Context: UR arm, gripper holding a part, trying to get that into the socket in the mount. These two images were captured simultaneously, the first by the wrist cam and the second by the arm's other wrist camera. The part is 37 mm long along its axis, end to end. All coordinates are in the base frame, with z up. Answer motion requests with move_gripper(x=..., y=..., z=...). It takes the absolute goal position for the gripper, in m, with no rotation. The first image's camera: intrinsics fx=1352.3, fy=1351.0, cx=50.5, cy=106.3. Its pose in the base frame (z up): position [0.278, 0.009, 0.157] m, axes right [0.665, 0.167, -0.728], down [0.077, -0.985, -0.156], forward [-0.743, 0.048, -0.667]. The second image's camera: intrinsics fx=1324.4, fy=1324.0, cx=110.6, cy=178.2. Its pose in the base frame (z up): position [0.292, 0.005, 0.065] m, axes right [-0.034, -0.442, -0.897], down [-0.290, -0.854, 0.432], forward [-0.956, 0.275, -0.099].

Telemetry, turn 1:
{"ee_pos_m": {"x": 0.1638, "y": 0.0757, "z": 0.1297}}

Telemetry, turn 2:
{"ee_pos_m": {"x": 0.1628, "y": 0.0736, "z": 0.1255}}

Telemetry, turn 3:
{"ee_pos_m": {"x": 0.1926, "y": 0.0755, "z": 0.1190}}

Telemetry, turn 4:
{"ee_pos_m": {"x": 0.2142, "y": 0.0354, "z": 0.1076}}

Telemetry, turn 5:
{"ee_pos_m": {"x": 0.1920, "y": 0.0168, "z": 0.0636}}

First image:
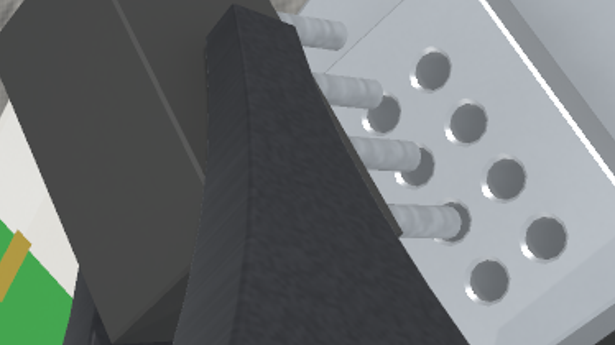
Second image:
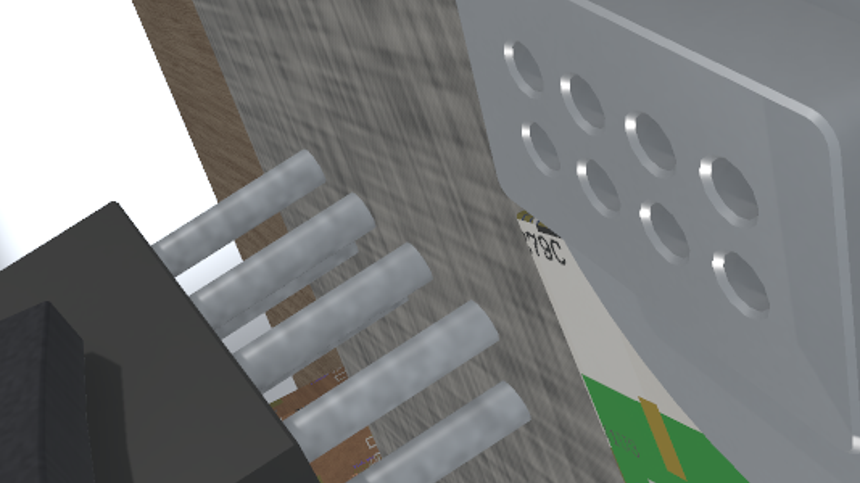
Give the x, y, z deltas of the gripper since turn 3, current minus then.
{"x": -0.0006, "y": -0.0587, "z": -0.0554}

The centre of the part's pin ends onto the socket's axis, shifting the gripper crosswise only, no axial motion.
move_gripper(x=0.1921, y=0.0166, z=0.0636)
